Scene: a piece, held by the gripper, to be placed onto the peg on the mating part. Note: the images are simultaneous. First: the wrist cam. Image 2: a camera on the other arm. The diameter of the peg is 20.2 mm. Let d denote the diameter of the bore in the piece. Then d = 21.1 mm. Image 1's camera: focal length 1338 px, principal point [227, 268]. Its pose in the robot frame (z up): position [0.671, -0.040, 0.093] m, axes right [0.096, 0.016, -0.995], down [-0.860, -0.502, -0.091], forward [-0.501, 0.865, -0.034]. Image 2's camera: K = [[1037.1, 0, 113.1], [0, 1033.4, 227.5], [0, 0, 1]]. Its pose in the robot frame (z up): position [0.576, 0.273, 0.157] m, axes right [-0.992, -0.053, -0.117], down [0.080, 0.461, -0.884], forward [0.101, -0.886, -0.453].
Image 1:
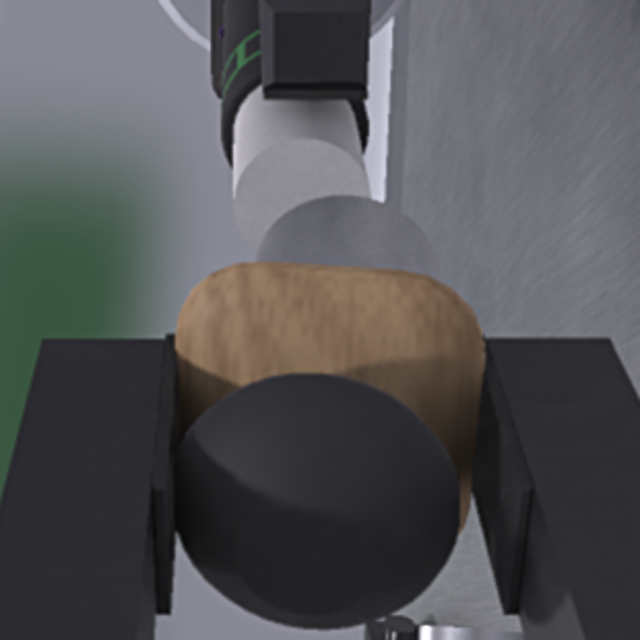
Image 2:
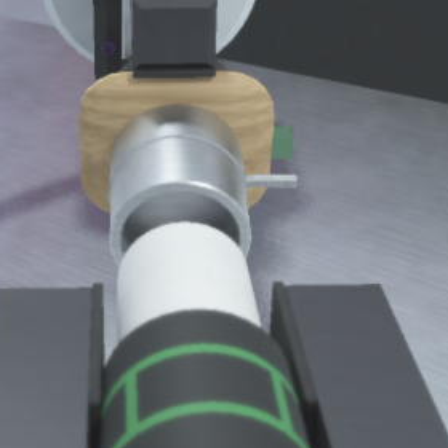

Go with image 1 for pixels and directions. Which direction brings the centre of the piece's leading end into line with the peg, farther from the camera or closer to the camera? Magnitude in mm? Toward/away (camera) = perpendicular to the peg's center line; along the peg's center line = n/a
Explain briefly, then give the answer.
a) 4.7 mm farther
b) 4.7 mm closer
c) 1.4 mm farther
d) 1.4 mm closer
Image 1: leading end at [346, 279], peg at [302, 203]
Image 2: leading end at [180, 241], peg at [183, 280]
Let g be the gap along the axis, d the offset away from image 1's camera, and s the offset to the right in image 1
s ≈ 4.7 mm
In image 1 it looks 10.6 mm out along the axis: 0.42 g + 0.91 d - 0.03 s = 10.6
In image 2 it looks 7.0 mm out along the axis: 0.5 g - 0.22 d - 0.84 s = 7.0
Solving: g = 22.5 mm, d = 1.4 mm
Answer: d

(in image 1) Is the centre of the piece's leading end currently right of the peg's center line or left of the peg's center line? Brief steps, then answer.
Leading end at [346, 279], peg at [302, 203]
Gap along the axis ≈ 22.4 mm
Pushed straight on, it lands at [335, 208]
Its miss has a component of 32.1 px right
Scale that way ≈ 6.85 px/mm
Offset = 32.1 / 6.85 = 4.7 mm
Answer: right

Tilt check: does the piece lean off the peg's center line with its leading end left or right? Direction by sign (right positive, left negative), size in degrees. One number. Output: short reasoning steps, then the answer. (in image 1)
Leading end at [346, 279]
50 mm back along its center line: [311, 521]
If it were straight, that would be at [383, 515]
The difference has a component of 72.4 px left
At about 10.14 px/mm, that's 72.4 / 10.14 = 7.1 mm
Its back end leans asin(7.1 / 50) = 8° that way, so its leading end points right
Answer: 8
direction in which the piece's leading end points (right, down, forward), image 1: [0.15, -0.47, 0.87]
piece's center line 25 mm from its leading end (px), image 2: [176, 166]
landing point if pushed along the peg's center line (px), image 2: [188, 307]

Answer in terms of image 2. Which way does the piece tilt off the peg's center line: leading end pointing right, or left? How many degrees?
2° left
